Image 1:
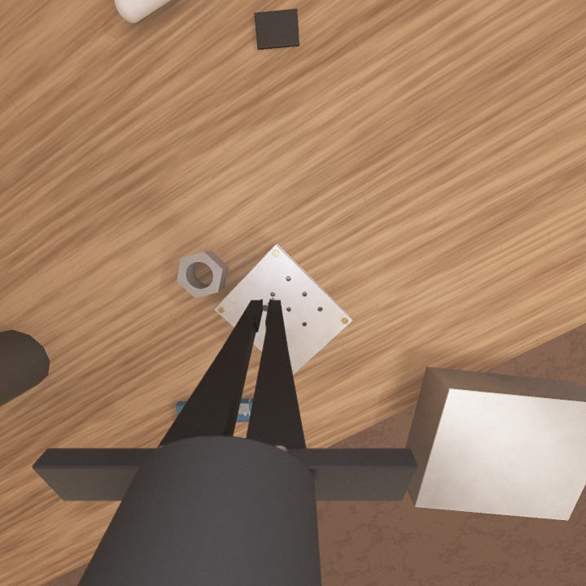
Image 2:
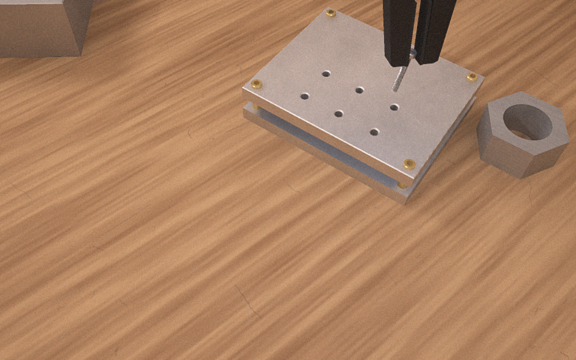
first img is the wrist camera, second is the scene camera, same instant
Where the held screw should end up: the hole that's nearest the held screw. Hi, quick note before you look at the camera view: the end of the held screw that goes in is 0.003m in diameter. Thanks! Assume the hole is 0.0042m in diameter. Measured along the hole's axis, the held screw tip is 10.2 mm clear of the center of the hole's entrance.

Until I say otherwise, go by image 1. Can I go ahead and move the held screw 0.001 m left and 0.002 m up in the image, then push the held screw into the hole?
No. Tilt the held screw's rear end 9 degrees right, pivoting on its tip. Then make that move, and push it straight in.
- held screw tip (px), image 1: (273, 299)
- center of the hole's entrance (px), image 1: (272, 294)
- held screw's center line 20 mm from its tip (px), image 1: (267, 306)
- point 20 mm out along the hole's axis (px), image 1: (270, 300)
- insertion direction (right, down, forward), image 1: [0.00, -0.21, 0.98]
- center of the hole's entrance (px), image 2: (394, 107)
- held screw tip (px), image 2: (394, 90)
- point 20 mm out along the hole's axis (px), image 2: (401, 78)
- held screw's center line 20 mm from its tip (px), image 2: (407, 59)
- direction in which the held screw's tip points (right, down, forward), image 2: [-0.18, 0.62, 0.76]
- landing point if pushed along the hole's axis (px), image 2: (390, 104)
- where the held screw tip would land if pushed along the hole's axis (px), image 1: (274, 296)
